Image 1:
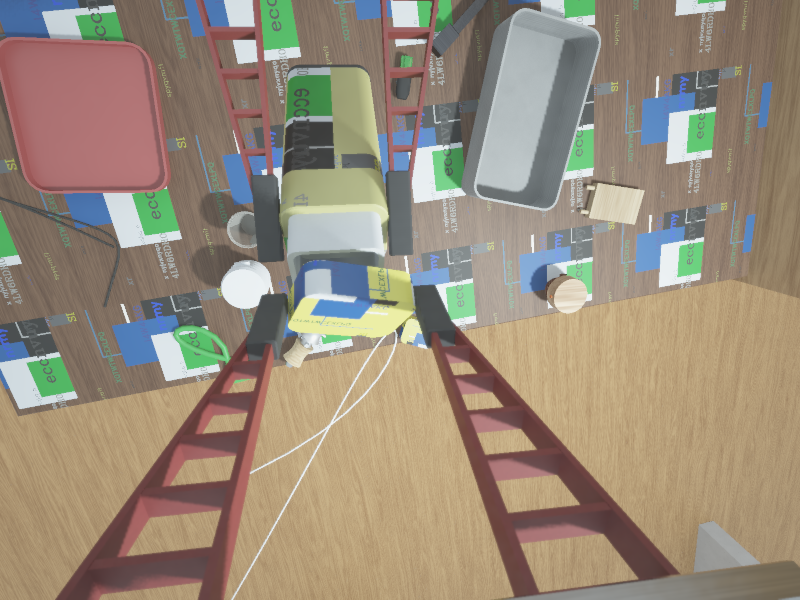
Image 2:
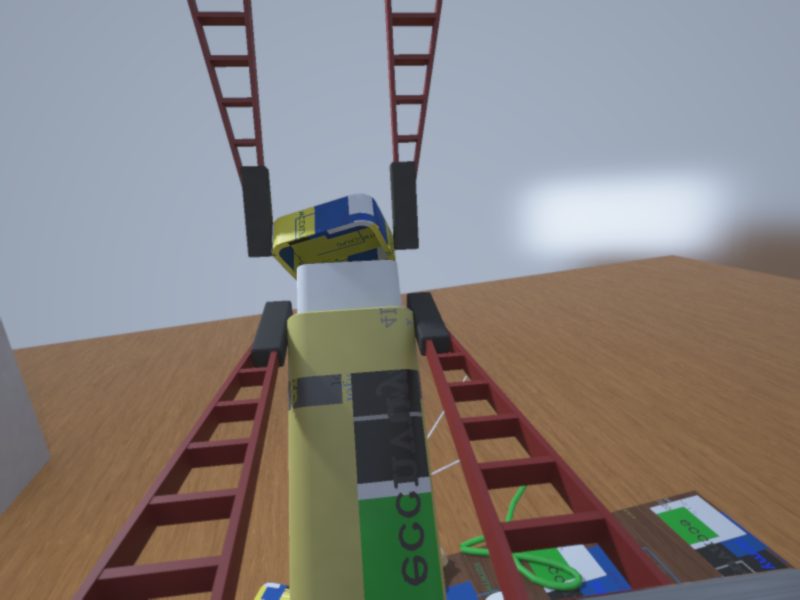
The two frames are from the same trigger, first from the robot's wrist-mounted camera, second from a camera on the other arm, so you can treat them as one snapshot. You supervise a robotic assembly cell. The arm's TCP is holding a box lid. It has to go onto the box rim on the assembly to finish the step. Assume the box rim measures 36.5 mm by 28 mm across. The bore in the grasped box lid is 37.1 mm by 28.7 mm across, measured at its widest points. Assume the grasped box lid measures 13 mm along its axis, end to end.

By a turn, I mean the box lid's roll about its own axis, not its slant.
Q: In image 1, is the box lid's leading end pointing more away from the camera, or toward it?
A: Away
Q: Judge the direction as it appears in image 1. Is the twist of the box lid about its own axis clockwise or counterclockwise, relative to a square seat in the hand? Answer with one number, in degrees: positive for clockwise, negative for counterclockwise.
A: 21
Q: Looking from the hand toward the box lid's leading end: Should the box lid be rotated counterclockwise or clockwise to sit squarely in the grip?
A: Counterclockwise
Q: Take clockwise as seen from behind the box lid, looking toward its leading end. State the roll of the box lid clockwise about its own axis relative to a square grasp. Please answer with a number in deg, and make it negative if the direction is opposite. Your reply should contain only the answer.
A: 21
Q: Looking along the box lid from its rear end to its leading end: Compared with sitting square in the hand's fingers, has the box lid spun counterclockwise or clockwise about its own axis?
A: Clockwise
